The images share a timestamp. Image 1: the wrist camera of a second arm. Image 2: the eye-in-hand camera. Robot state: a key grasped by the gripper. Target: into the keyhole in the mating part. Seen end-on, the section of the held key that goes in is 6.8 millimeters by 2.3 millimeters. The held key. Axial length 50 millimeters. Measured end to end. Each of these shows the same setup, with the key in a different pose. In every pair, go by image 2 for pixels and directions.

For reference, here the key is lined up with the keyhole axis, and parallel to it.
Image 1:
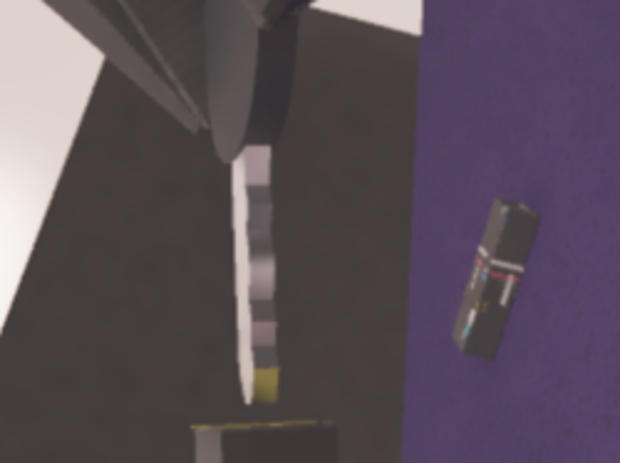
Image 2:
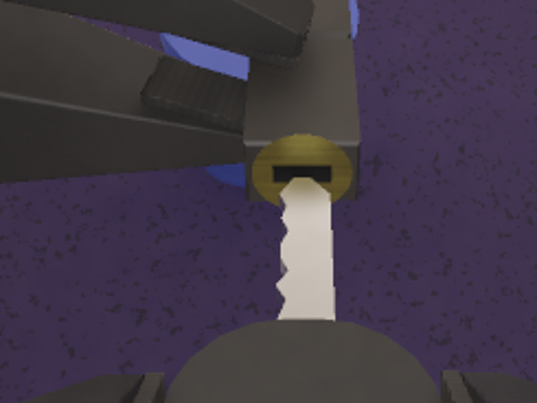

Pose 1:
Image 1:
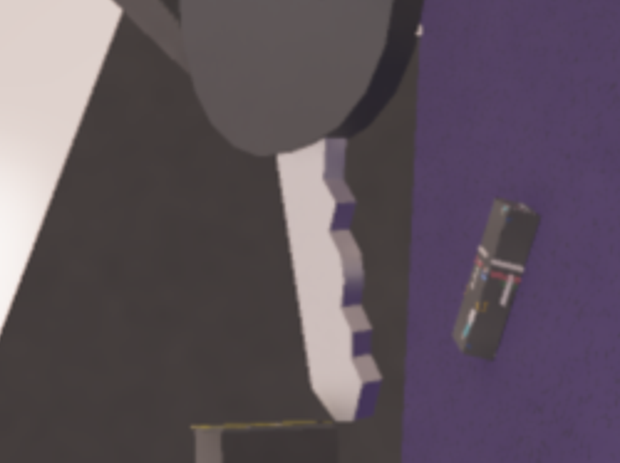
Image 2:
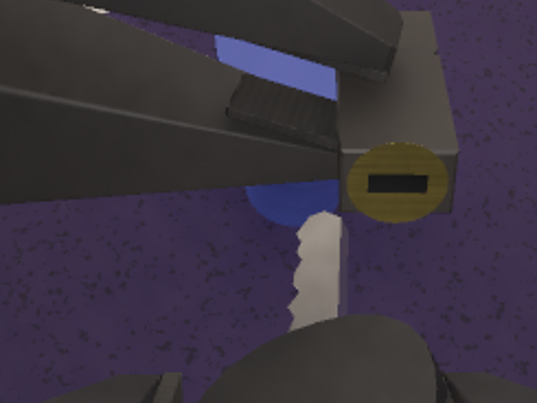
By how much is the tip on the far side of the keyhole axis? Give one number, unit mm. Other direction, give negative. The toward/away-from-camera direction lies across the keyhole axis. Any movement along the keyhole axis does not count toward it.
5.2

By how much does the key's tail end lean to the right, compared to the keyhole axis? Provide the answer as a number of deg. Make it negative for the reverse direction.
-2

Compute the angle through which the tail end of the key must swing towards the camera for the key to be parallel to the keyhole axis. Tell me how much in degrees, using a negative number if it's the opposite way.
-7

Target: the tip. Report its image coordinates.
[320, 220]

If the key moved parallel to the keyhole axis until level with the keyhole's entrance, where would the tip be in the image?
[320, 219]

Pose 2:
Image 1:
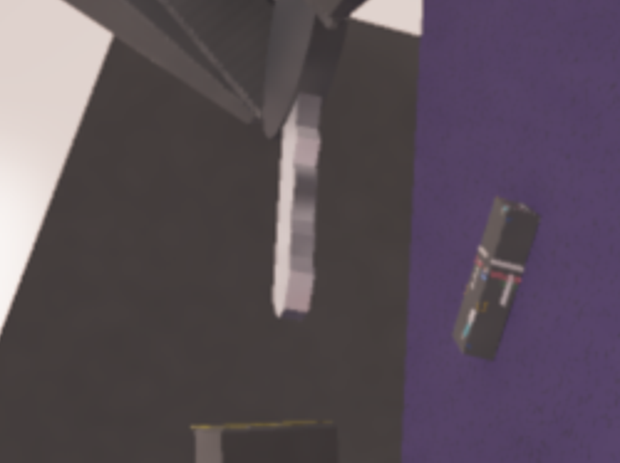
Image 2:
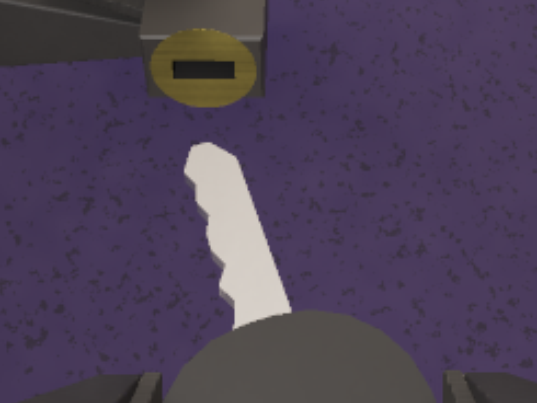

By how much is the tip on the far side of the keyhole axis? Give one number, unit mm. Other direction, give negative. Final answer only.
3.3

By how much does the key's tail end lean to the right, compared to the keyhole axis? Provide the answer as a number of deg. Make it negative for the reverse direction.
20

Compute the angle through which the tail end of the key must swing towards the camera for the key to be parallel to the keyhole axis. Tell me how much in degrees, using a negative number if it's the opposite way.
7

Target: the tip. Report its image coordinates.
[201, 149]

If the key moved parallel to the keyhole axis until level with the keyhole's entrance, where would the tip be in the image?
[207, 90]

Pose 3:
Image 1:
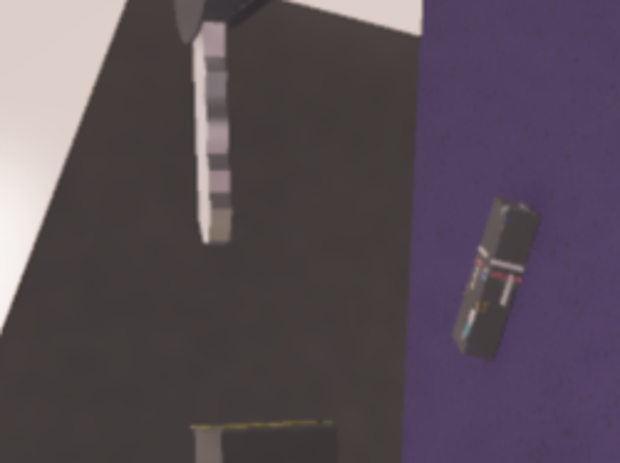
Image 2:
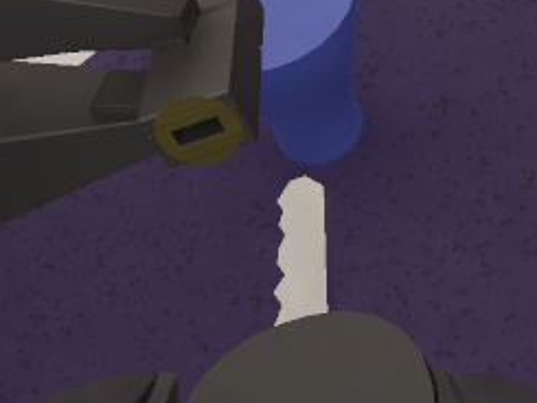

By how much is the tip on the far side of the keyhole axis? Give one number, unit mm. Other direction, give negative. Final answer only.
-8.2

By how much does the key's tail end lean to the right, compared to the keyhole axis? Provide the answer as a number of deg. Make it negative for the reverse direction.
0

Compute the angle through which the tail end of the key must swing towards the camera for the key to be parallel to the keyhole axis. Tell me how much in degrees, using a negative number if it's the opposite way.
0

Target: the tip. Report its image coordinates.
[301, 184]

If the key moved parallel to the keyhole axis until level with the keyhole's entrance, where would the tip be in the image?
[300, 92]

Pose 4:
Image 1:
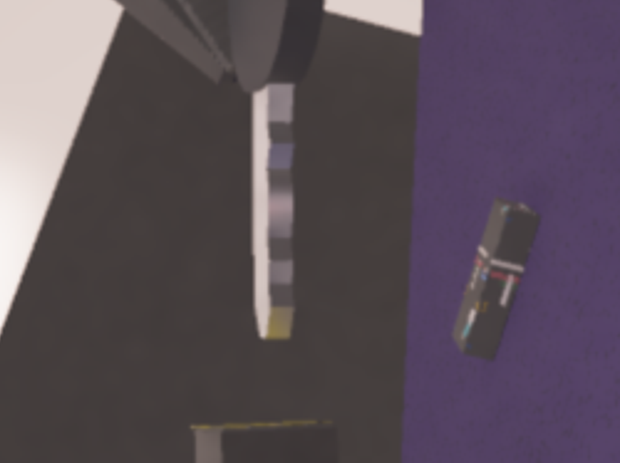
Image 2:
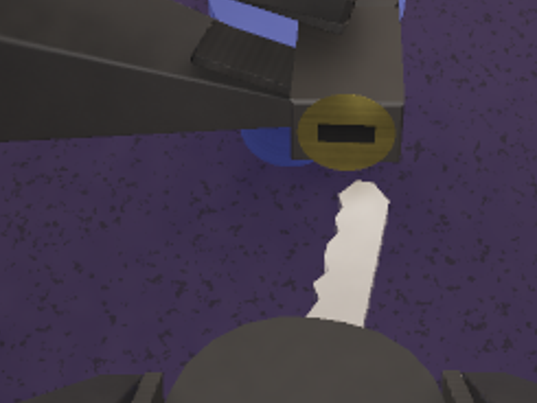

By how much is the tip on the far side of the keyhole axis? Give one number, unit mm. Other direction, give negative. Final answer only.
2.2

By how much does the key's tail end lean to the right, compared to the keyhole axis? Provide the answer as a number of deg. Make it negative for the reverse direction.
-9

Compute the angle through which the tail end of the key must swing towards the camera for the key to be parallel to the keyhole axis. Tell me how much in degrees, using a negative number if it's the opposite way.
0

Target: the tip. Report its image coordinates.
[364, 188]

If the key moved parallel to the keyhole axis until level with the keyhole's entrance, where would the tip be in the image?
[364, 146]

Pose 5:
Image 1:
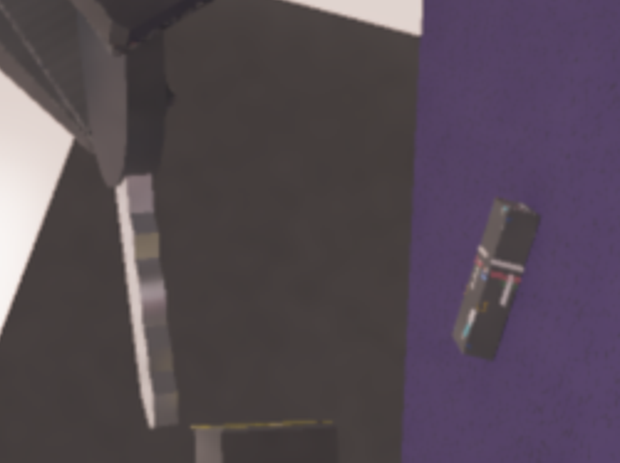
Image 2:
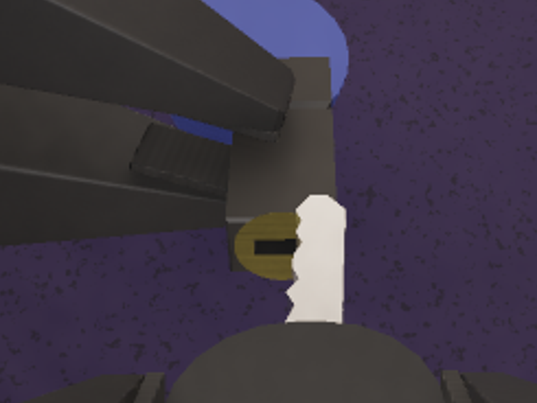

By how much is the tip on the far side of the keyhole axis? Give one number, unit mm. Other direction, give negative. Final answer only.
-8.4

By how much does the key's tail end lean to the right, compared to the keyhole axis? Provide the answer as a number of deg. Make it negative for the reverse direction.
-3

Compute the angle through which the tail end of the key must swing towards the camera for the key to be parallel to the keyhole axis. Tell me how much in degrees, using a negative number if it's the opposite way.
-6

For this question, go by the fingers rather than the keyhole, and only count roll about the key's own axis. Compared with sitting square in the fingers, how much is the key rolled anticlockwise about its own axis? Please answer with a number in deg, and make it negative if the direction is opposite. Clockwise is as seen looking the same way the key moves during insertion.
4

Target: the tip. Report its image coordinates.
[319, 202]

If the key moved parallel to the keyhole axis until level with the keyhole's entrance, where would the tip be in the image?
[319, 200]
